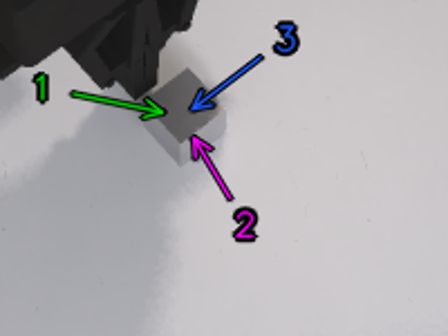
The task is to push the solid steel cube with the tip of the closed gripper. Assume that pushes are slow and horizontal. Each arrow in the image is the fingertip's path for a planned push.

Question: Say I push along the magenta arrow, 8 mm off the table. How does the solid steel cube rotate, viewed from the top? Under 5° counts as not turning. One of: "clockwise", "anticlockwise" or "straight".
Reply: straight
